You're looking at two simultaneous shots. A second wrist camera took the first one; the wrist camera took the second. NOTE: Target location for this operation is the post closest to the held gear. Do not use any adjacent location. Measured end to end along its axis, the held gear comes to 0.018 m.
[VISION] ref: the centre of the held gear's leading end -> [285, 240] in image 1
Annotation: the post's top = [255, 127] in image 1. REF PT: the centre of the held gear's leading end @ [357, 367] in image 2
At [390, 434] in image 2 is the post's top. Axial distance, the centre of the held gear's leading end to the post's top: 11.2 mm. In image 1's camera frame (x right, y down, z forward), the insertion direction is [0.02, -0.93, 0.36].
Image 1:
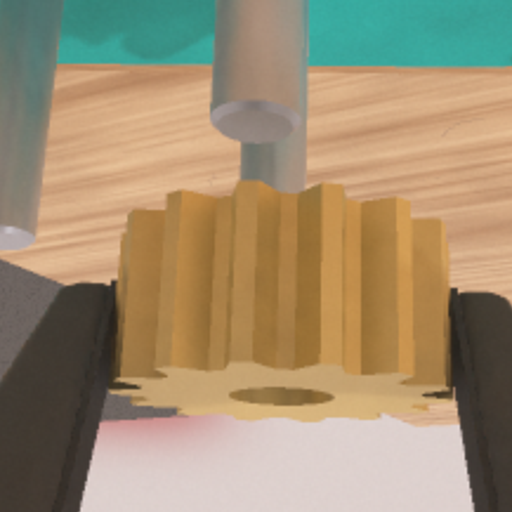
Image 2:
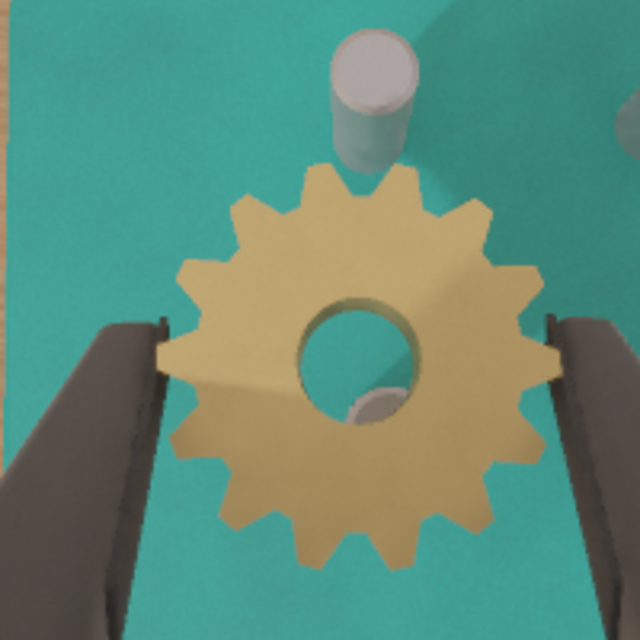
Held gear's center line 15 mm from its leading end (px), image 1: [282, 366]
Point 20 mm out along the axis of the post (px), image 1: [248, 294]
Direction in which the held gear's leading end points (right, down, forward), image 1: [0.02, -0.94, 0.34]
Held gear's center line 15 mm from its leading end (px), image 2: [358, 361]
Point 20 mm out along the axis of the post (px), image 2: [396, 437]
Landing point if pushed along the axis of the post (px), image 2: [356, 369]
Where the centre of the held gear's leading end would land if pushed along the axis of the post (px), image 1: [287, 153]

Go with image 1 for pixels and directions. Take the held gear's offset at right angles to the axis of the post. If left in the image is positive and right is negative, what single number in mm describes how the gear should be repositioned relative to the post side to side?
+4.0 mm

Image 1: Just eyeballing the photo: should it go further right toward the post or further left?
It should go further left.

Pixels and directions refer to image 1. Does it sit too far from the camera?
Yes.
